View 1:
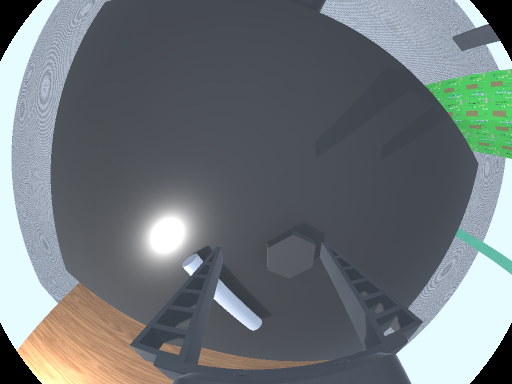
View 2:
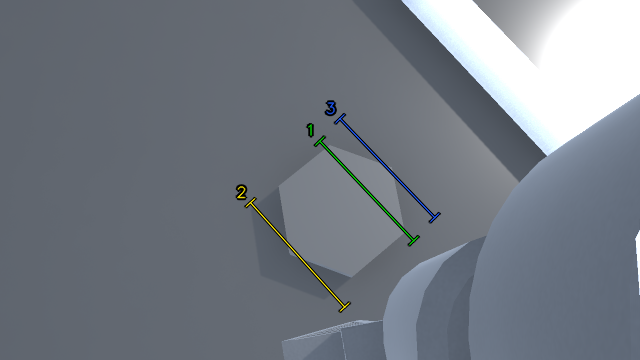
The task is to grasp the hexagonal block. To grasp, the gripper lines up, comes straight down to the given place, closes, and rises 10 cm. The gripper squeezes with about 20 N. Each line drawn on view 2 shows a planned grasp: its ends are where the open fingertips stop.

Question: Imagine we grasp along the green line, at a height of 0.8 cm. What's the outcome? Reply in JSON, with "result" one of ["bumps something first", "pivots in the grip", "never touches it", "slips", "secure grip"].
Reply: {"result": "secure grip"}
